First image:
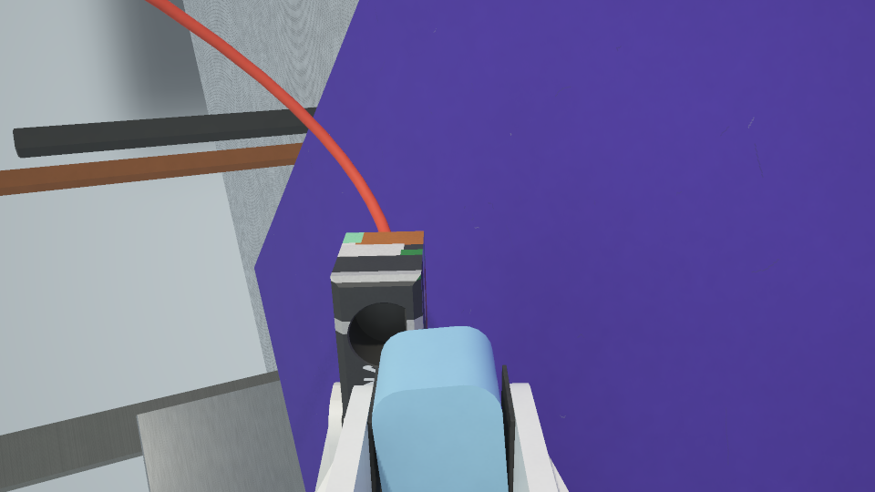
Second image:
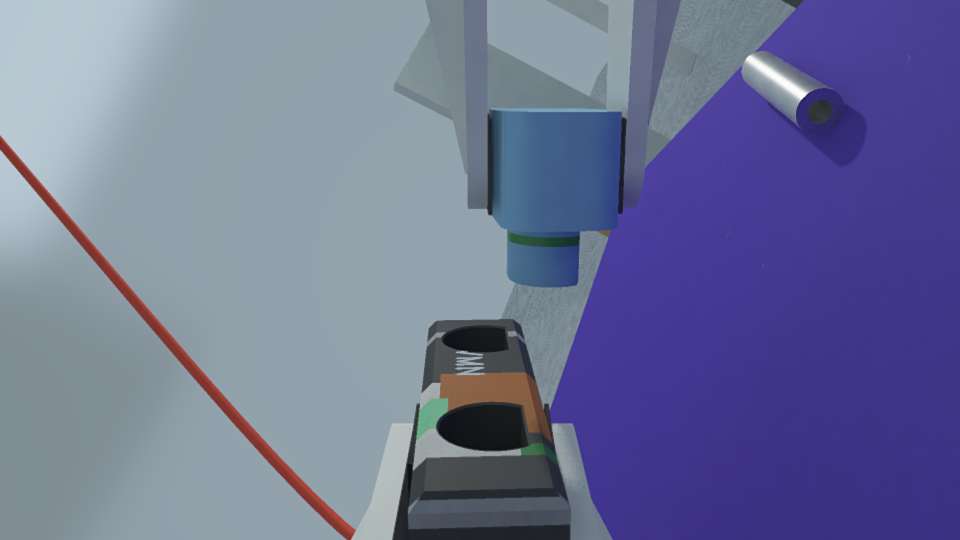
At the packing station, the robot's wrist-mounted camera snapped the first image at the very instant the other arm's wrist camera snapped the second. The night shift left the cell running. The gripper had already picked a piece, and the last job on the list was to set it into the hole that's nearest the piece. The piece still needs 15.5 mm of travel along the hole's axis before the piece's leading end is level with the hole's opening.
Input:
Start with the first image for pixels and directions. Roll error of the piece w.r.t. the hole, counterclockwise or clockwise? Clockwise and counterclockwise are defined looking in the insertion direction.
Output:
counterclockwise
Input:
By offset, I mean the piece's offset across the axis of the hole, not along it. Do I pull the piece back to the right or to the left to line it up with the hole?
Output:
left
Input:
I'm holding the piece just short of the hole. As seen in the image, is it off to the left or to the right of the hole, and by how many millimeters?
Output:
To the right, 15.8 mm
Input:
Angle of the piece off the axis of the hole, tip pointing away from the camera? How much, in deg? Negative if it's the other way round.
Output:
0.7
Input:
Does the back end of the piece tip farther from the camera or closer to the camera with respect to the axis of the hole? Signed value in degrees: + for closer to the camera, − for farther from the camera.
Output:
0.7
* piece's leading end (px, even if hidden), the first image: (440, 366)
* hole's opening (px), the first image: (385, 336)
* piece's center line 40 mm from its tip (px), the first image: (442, 465)
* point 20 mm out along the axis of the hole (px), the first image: (379, 374)
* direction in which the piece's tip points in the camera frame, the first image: [-0.01, -0.35, 0.94]
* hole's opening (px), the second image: (483, 338)
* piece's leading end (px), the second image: (547, 277)
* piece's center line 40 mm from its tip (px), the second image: (551, 111)
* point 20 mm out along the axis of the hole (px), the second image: (482, 260)
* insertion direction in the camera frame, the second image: [0.01, 0.97, 0.23]
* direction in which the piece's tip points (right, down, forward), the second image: [0.00, 0.98, 0.22]
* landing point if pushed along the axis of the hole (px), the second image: (546, 338)
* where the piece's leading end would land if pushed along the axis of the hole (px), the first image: (440, 337)
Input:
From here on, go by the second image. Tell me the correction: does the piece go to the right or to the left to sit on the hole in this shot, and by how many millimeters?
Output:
To the left, 15.9 millimeters
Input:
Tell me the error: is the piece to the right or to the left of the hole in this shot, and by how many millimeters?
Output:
To the right, 15.9 millimeters
